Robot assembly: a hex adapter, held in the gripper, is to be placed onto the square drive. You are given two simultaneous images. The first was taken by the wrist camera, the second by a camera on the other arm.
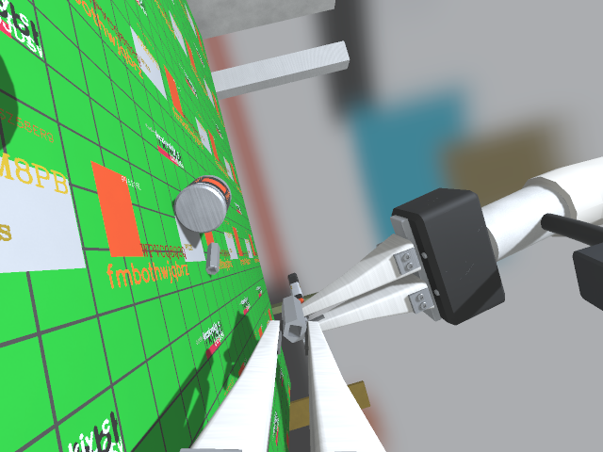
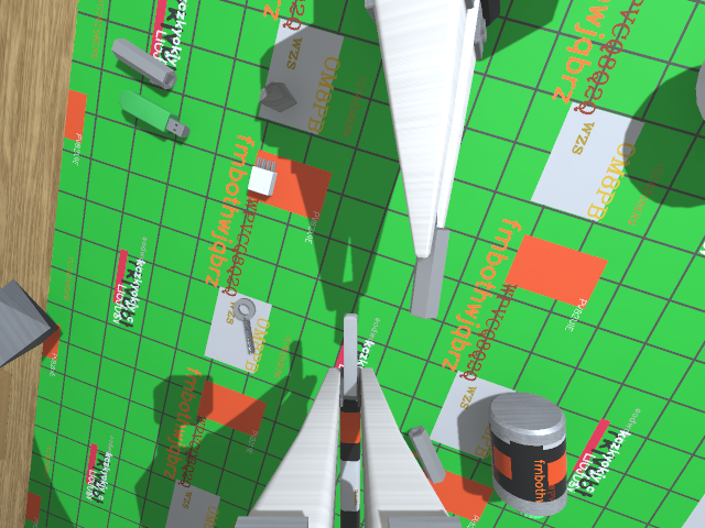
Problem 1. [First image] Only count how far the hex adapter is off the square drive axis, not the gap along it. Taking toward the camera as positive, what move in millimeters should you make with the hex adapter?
-33 mm
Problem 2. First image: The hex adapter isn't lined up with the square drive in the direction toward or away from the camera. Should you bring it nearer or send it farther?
Farther
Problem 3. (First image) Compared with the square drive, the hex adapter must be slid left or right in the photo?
Right
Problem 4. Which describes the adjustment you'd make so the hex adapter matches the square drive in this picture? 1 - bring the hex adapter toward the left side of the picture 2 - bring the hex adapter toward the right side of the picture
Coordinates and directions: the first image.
2
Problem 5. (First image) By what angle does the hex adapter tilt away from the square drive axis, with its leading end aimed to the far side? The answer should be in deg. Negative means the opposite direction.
5
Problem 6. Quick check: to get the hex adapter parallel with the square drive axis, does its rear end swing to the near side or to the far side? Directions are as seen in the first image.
Far side
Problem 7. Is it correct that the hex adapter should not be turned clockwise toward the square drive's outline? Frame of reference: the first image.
Yes
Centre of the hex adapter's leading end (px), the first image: (290, 304)
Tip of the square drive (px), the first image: (308, 344)
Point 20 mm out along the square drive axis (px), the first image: (312, 361)
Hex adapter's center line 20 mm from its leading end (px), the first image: (292, 316)
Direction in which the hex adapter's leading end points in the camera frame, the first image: [-0.09, -0.11, 0.99]
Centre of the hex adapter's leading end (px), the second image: (423, 314)
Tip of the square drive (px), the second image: (350, 314)
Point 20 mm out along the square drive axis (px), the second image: (350, 273)
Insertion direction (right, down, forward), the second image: [0.00, 0.98, 0.21]
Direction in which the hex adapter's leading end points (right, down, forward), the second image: [-0.08, 0.97, 0.22]
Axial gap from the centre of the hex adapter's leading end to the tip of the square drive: 1 mm
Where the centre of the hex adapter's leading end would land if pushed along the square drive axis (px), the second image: (422, 315)
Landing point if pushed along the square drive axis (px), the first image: (290, 304)
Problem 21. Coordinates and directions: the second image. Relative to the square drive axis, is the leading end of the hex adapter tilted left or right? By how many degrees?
5 deg left
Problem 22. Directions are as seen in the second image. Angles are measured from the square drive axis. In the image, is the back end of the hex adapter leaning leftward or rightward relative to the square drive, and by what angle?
Rightward, 5°
